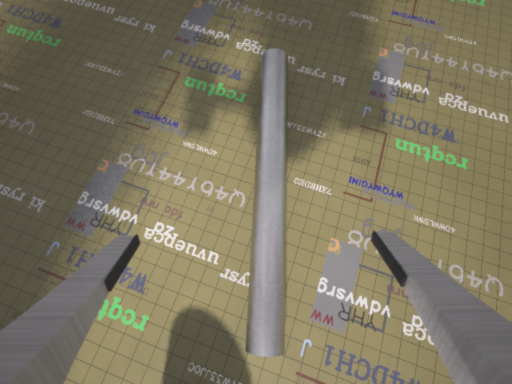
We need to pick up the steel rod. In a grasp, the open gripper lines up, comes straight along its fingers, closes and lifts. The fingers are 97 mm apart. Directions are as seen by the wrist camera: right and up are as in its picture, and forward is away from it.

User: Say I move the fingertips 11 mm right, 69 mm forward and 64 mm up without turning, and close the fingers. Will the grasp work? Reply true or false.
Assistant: false
